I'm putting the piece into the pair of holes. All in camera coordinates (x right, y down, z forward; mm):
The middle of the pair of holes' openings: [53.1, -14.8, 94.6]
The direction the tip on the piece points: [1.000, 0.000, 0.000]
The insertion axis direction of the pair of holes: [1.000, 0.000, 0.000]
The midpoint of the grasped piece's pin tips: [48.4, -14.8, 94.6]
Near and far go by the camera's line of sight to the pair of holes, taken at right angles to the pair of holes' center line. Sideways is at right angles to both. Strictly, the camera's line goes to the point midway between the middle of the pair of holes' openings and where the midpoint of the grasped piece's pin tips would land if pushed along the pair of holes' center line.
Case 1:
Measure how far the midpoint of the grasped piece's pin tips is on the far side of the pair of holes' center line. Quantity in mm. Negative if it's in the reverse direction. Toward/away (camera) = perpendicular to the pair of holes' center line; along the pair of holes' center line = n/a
0
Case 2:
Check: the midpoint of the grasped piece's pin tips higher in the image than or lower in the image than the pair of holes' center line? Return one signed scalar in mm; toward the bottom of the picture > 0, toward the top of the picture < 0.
0
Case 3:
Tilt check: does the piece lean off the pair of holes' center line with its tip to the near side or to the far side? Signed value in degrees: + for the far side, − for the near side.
0
